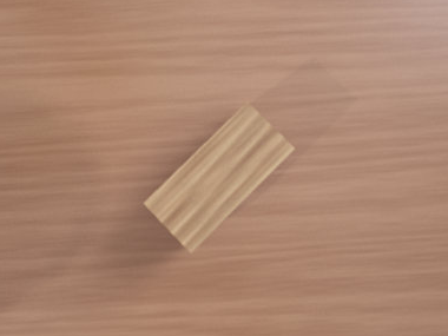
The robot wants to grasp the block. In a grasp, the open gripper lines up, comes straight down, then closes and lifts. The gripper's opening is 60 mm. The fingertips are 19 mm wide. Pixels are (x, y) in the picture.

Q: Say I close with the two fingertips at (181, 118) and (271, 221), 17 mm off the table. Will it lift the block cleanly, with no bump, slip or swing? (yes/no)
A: yes
